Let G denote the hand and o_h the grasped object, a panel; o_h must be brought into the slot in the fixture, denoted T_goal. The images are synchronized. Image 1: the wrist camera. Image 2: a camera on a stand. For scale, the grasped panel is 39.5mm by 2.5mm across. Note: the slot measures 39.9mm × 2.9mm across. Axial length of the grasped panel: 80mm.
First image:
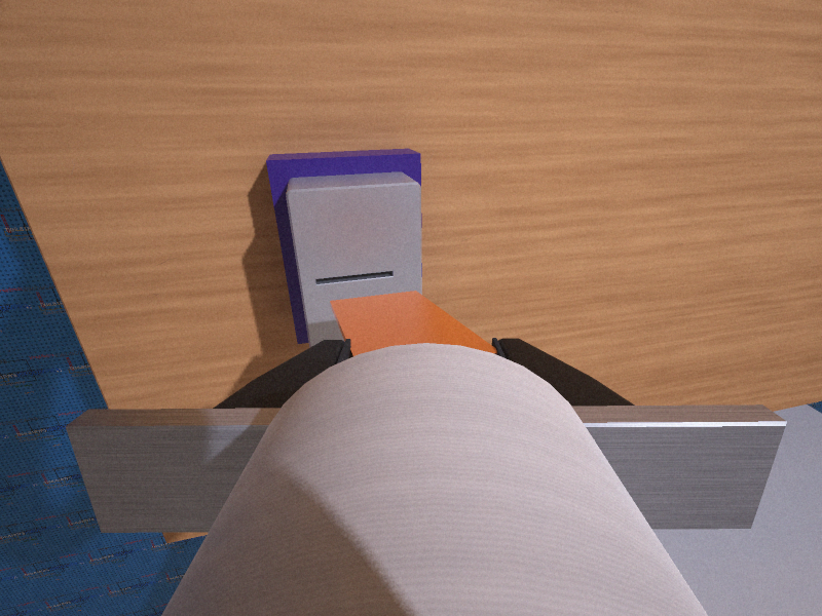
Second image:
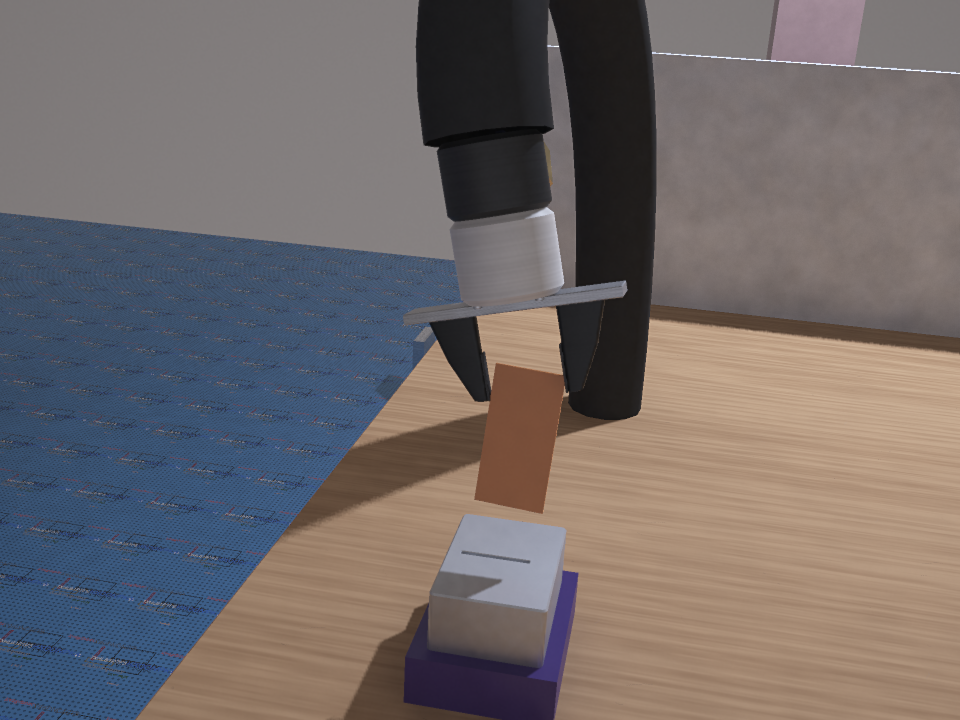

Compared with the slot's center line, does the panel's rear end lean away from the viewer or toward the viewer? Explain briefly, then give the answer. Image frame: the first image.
Leading end at (374, 298)
50 mm back along its center line: (404, 332)
If it were straight, that would be at (396, 358)
The difference has a component of 20.4 px toward the viewer
At about 2.44 px/mm, that's 20.4 / 2.44 = 8.4 mm
Its rear end leans asin(8.4 / 50) = 10° that way, so its leading end points away from the viewer
Final answer: Toward
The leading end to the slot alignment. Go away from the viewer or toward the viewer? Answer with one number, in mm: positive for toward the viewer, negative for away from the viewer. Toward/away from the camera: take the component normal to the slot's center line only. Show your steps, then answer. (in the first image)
The first image: leading end at (374, 298), slot at (355, 277)
The second image: leading end at (508, 506), slot at (495, 556)
Let g be the gap along the axis, d the offset away from the first image's camera, and s the offset to the right in the first image
s ≈ 5.6 mm
In the first image it looks 11.1 mm out along the axis: 0.39 g + 0.92 d - 0.03 s = 11.1
In the second image it looks 28.5 mm out along the axis: 0.86 g - 0.51 d + 0.04 s = 28.5
Solving: g = 32.1 mm, d = -1.4 mm
Final answer: -1.4
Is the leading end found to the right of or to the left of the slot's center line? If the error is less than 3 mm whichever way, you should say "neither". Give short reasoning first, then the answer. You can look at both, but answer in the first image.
Leading end at (374, 298), slot at (355, 277)
Gap along the axis ≈ 32.1 mm
Pushed straight in, it lands at (364, 272)
Its miss has a component of 10.9 px to the right
Scale that way ≈ 1.93 px/mm
Offset = 10.9 / 1.93 = 5.6 mm
Final answer: Right
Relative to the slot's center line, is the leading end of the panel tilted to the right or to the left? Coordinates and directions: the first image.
Left
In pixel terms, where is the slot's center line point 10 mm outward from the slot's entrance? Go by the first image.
(357, 285)
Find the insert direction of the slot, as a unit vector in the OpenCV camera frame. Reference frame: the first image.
[-0.24, -0.43, 0.87]
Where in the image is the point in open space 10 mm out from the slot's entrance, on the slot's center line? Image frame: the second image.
(496, 541)
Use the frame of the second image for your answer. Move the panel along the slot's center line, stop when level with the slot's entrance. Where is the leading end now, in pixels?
(504, 556)
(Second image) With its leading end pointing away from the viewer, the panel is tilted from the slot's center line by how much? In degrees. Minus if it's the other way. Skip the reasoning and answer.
-10
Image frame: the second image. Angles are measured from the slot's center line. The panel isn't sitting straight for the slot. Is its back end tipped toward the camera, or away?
Away
